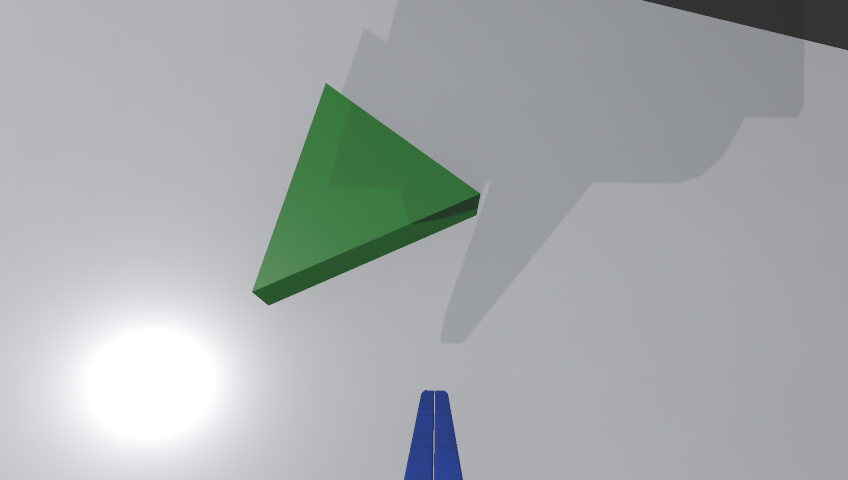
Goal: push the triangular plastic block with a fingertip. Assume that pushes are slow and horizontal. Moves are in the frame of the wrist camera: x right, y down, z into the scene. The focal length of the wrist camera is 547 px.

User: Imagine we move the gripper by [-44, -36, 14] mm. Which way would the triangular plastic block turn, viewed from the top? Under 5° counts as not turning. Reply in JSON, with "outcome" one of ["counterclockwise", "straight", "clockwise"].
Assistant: {"outcome": "clockwise"}

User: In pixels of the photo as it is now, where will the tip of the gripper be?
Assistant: [282, 260]

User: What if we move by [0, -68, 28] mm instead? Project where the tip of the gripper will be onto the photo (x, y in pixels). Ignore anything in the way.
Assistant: [432, 158]
